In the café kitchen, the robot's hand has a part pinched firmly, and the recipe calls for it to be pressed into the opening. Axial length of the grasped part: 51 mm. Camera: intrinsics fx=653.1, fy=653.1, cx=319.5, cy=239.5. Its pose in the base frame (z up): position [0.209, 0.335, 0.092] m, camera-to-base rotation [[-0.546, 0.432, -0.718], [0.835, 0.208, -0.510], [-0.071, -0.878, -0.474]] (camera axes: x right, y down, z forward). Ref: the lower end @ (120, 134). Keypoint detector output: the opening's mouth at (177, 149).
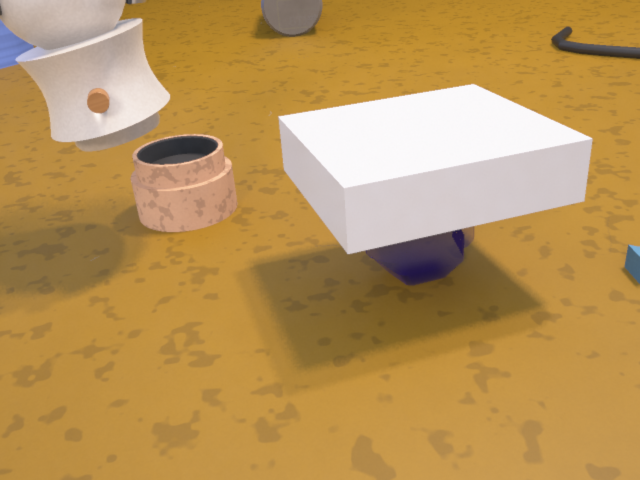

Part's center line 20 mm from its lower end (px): (91, 65)
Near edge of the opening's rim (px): (181, 162)
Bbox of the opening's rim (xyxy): [138, 136, 216, 164]
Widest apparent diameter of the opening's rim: 79 px
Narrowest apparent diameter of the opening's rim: 26 px
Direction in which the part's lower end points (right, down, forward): [0.25, 0.86, 0.45]
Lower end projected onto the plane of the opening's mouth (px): (129, 177)
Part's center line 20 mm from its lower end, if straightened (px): (103, 63)
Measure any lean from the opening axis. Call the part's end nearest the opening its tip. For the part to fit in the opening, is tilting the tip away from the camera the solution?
Yes
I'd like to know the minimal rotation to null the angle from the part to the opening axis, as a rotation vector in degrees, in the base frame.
[-9, -5, 0]
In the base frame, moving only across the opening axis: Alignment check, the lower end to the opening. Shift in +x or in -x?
-x
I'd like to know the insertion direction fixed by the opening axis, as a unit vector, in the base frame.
[0.00, 0.00, -1.00]
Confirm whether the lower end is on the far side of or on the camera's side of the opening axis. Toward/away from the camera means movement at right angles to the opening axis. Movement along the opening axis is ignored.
Camera's side
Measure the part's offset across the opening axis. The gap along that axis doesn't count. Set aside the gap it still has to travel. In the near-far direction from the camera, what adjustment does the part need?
Move it farther from the camera.
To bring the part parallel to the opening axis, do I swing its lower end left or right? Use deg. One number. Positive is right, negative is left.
-10
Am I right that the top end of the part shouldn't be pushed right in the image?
No
